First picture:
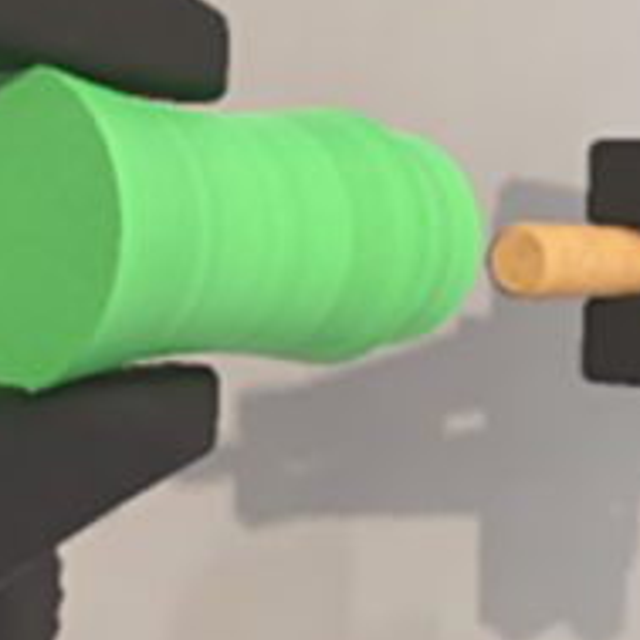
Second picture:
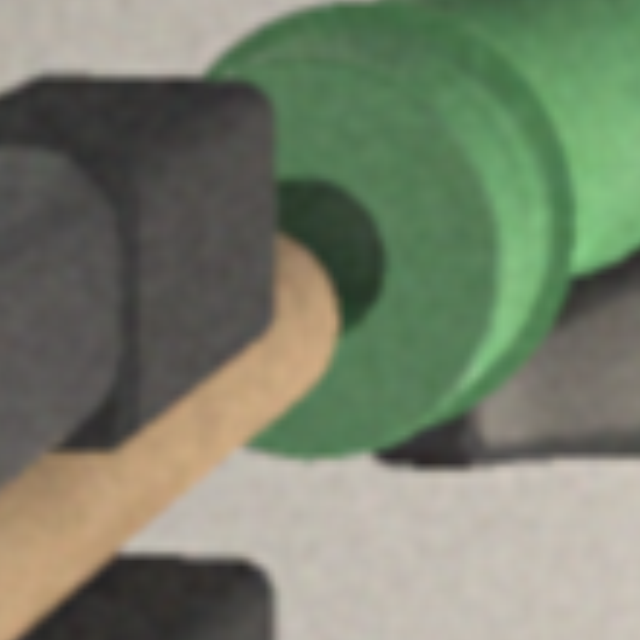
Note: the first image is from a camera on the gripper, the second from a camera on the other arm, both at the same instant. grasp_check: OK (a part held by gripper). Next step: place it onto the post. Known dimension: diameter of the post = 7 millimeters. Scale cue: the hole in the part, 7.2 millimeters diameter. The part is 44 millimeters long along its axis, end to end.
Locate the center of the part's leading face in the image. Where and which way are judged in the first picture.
[382, 238]

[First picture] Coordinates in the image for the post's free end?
[517, 261]

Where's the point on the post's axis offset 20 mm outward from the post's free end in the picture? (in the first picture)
[407, 260]

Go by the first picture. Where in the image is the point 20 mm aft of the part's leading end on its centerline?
[238, 234]

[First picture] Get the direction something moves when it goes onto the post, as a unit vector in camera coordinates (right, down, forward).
[0.60, 0.00, 0.80]

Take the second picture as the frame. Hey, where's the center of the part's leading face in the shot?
[304, 260]

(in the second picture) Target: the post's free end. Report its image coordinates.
[253, 314]

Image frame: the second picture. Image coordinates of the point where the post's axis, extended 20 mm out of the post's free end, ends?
[384, 216]

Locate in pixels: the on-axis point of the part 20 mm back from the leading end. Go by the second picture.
[417, 176]

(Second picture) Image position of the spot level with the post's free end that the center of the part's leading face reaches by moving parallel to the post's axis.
[174, 356]

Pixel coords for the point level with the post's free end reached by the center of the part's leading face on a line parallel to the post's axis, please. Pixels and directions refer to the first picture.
[486, 241]

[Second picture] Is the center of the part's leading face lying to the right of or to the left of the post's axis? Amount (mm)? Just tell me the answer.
3.2 mm left

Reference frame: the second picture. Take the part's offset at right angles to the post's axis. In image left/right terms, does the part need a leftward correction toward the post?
No

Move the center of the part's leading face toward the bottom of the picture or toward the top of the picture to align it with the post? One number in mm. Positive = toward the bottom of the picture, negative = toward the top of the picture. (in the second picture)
-1.7

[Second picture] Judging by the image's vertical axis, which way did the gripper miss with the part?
Down

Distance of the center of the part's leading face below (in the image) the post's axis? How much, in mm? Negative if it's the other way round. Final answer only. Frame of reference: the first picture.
-1.7

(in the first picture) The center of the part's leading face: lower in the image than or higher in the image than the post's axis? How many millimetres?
1.7 mm higher

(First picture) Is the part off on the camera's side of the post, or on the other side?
the other side

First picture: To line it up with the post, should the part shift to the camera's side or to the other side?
the camera's side
